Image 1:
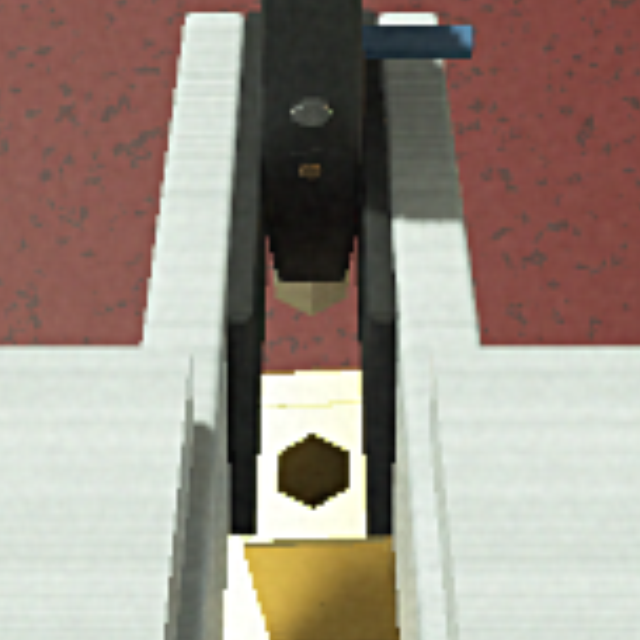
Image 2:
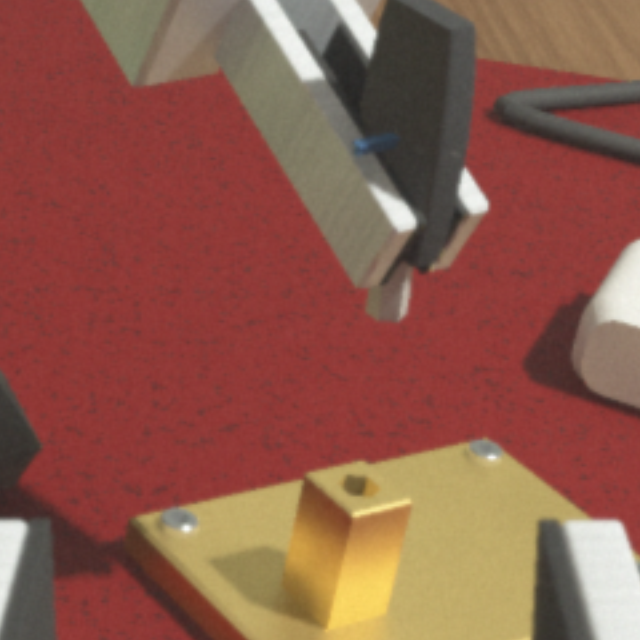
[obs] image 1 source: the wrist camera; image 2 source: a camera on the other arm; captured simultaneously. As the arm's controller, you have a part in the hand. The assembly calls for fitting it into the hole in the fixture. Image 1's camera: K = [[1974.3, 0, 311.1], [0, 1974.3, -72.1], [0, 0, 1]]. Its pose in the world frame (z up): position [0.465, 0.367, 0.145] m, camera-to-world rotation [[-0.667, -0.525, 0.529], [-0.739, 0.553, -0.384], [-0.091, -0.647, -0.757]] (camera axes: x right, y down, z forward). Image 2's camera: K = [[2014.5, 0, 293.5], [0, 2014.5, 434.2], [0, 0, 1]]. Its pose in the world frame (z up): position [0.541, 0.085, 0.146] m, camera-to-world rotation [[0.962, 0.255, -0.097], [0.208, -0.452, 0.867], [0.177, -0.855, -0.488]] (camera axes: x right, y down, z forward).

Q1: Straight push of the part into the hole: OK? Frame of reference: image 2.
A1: No. Swing the part's tail end 4 deg to the right and 4 deg further from the camera, pivoting on its tip. Move the part 2 mm to the right and 2 mm further from the camera. Then guide it straight in.
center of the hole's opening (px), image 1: [312, 470]
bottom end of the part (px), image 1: [311, 280]
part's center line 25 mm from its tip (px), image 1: [311, 54]
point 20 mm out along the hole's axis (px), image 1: [286, 344]
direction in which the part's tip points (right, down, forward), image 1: [0.00, 0.65, 0.76]
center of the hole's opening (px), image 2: [359, 486]
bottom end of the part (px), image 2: [385, 313]
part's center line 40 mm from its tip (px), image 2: [427, 32]
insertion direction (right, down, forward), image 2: [-0.18, 0.85, 0.49]
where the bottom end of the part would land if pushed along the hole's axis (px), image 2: [346, 489]
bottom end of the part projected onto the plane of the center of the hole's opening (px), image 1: [344, 467]
